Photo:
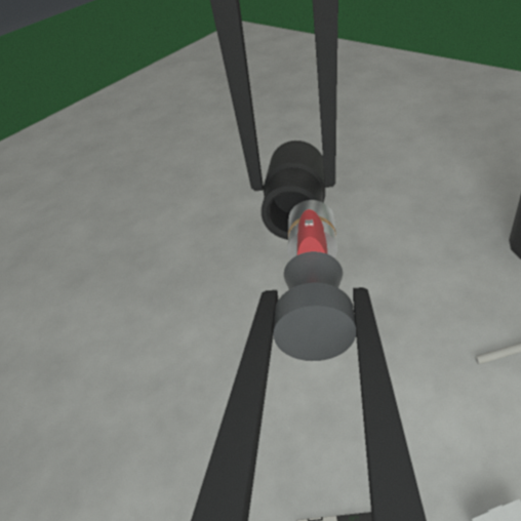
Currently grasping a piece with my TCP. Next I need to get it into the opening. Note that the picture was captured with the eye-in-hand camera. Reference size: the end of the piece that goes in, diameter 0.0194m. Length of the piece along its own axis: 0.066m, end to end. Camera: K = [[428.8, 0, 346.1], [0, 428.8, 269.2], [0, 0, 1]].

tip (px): (311, 218)
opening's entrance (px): (291, 214)
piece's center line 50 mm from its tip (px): (314, 299)
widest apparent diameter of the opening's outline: 46 px
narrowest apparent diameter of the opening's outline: 40 px
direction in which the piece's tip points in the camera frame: [-0.08, -0.64, 0.76]
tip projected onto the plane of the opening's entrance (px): (312, 214)

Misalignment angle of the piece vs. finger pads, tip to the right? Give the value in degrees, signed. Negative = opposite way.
-2.0

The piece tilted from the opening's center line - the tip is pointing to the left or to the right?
left

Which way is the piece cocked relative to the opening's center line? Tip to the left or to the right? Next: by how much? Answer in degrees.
left, 2.7 degrees
